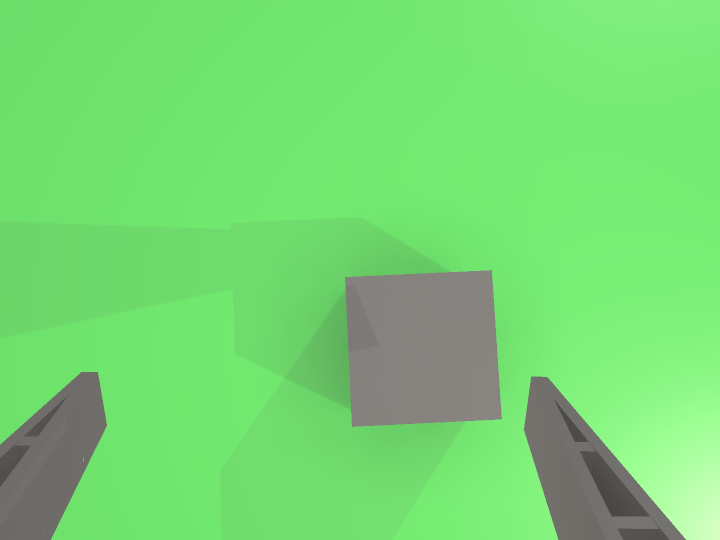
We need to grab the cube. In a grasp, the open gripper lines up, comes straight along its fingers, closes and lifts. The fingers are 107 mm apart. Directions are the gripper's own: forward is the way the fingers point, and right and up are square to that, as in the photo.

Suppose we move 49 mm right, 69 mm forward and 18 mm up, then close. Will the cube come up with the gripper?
No.

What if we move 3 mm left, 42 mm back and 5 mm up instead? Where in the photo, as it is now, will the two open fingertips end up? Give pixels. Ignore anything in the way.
[10, 507] and [564, 513]

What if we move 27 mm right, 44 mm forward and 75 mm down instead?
[251, 502] and [552, 505]

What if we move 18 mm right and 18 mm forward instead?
[190, 361] and [578, 366]

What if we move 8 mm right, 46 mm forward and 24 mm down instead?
[184, 379] and [511, 382]

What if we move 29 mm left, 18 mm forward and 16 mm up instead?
[5, 310] and [409, 314]

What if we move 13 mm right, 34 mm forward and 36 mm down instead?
[196, 430] and [532, 434]

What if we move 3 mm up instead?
[100, 389] and [528, 394]

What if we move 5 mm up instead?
[99, 383] and [529, 387]
